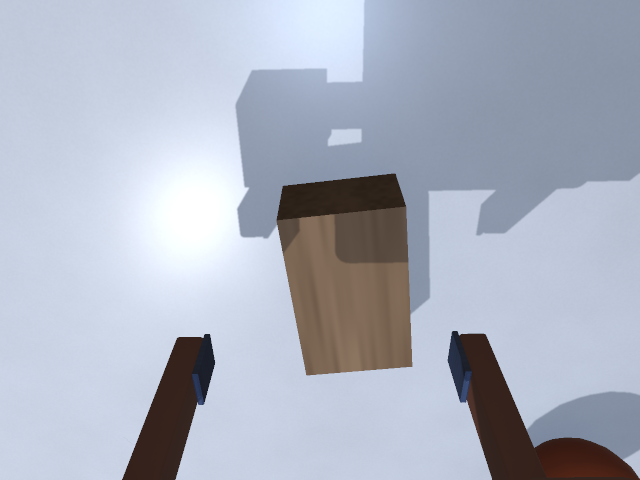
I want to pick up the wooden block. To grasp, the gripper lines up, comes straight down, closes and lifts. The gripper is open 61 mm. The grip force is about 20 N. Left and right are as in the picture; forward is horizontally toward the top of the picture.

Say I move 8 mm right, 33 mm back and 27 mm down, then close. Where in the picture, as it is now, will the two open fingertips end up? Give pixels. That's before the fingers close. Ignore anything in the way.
(262, 364) and (441, 362)

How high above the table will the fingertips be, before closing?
8 mm

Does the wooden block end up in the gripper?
No

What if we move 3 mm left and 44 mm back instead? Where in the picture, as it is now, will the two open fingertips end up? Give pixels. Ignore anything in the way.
(218, 455) and (419, 454)
